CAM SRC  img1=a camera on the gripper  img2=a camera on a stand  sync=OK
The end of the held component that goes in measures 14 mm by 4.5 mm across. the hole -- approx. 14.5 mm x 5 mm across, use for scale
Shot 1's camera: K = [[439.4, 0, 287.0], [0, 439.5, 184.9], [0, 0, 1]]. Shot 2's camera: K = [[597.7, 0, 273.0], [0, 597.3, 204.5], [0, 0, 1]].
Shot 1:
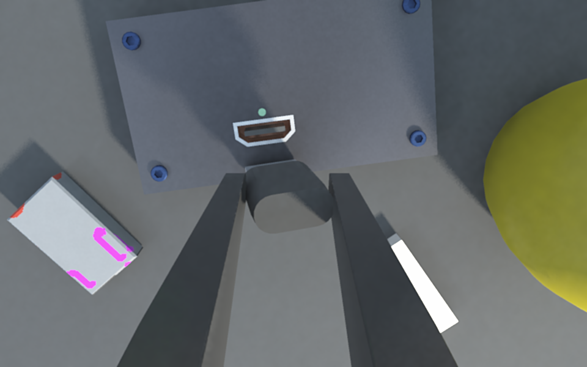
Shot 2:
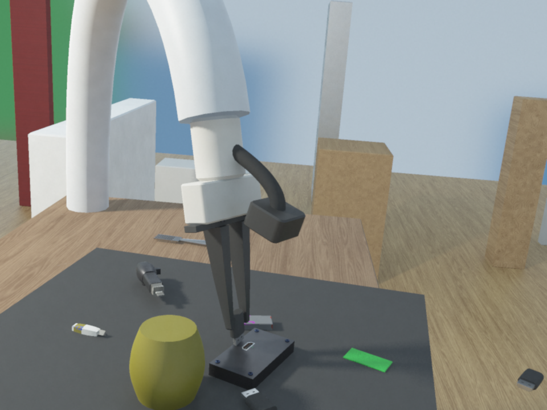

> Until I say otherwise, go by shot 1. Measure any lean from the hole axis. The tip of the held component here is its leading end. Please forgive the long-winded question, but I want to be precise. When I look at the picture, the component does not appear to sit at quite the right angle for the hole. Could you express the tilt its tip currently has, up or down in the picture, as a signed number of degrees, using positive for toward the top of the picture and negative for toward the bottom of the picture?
+3°
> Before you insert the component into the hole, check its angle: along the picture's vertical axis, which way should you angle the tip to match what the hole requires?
Down
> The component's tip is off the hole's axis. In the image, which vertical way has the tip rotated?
Up
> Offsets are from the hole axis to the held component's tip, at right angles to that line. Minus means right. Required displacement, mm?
1.6 mm
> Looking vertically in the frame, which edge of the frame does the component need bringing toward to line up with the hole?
The top edge
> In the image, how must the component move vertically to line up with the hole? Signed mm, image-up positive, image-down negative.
+10.6 mm
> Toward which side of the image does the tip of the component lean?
Left
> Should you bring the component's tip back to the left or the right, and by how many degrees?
The right, 8°
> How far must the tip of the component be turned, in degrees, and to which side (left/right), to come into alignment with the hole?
8 degrees, right
